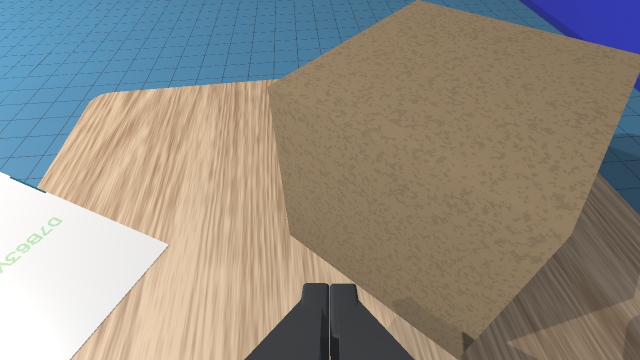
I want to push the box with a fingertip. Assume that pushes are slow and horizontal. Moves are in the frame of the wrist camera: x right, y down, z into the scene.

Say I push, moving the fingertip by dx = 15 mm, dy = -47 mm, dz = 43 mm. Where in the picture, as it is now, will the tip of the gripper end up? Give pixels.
(361, 161)

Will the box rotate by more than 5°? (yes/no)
yes

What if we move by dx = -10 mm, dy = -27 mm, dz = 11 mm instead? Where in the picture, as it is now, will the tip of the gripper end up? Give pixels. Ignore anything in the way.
(299, 216)

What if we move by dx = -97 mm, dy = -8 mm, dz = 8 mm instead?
(24, 277)

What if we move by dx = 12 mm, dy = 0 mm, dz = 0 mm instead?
(369, 310)

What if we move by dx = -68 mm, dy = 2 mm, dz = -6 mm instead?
(88, 325)
